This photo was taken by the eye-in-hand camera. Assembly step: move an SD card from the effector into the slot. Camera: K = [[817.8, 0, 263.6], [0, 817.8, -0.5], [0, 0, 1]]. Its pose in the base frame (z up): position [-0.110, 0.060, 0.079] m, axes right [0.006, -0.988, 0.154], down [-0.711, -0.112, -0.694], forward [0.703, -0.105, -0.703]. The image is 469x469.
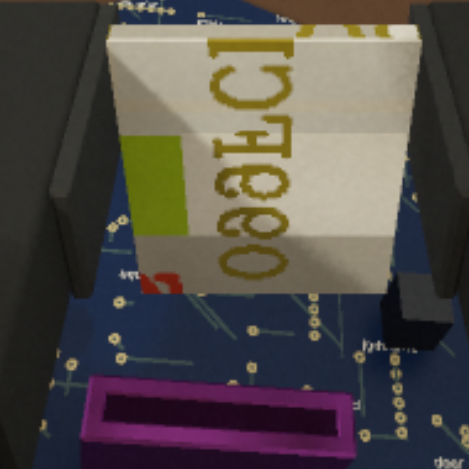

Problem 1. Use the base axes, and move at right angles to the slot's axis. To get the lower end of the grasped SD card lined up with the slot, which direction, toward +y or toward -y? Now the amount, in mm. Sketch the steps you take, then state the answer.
Move to the right ≈ 0.3 mm, along [-0.31, -0.95, 0.00]
Move further from the camera ≈ -8.1 mm, along [0.95, -0.31, 0.00]
y: 0.3 × -0.95 + -8.1 × -0.31 = 2.2 mm
Answer: +y, 2.2 mm
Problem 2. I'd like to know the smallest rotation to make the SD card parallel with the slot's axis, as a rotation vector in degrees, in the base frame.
[9, -10, 0]
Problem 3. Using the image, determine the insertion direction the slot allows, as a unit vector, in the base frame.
[0.00, 0.00, -1.00]
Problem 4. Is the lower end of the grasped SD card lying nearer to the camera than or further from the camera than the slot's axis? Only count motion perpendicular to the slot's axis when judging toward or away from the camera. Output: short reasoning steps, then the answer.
Bottom at (264, 285), slot at (222, 414)
Gap along the axis ≈ 13.5 mm
Pushed straight in, it lands at (245, 340)
Its miss has a component of 76.9 px further from the camera
Scale that way ≈ 9.48 px/mm
Offset = 76.9 / 9.48 = 8.1 mm
Answer: further
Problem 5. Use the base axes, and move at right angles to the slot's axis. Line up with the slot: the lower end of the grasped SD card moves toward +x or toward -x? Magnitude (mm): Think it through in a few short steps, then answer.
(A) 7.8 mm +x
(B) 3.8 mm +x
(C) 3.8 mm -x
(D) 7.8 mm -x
Move to the right ≈ 0.3 mm, along [-0.31, -0.95, 0.00]
Move further from the camera ≈ -8.1 mm, along [0.95, -0.31, 0.00]
x: 0.3 × -0.31 + -8.1 × 0.95 = -7.8 mm
Answer: D
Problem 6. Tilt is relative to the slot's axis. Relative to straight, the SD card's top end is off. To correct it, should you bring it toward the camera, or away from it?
toward
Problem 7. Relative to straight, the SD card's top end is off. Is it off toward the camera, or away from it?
away
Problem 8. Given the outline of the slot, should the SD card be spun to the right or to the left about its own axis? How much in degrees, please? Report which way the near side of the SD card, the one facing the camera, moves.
0°
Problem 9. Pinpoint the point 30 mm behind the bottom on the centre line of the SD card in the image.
(264, 51)
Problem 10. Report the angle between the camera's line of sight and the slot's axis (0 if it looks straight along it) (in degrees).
19°
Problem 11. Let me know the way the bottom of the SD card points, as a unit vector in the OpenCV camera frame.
[0.00, 0.81, 0.58]
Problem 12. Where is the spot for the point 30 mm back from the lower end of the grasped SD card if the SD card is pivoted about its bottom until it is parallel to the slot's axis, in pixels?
(326, 103)
